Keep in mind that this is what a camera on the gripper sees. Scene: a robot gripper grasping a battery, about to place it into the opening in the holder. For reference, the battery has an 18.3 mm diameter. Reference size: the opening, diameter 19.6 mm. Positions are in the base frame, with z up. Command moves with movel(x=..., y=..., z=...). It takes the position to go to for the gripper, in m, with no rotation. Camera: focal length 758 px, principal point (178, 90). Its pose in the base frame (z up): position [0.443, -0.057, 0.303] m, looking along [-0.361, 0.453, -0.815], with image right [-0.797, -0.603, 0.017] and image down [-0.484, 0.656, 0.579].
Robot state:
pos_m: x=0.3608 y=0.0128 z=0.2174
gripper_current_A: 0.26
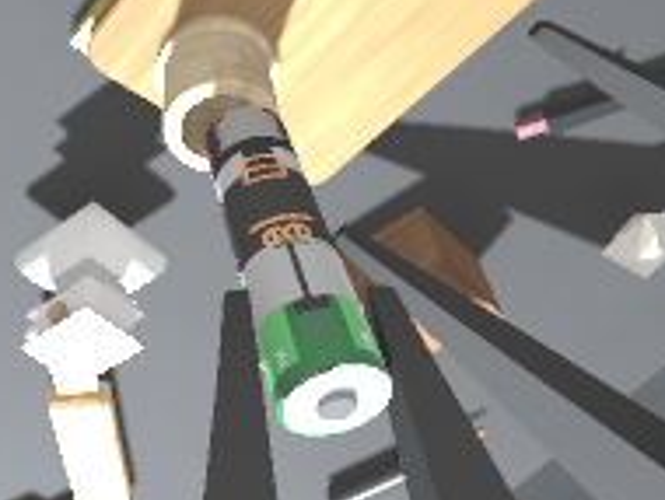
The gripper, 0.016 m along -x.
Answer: movel(x=0.3448, y=0.0128, z=0.2174)
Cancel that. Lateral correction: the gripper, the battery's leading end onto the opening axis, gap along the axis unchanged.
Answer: movel(x=0.3632, y=0.0171, z=0.2174)
